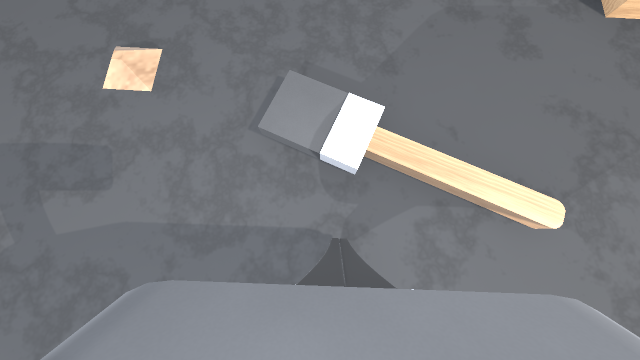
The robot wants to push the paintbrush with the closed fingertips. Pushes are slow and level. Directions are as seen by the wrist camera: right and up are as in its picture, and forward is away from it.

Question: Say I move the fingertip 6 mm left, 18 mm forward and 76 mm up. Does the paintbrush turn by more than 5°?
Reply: Yes
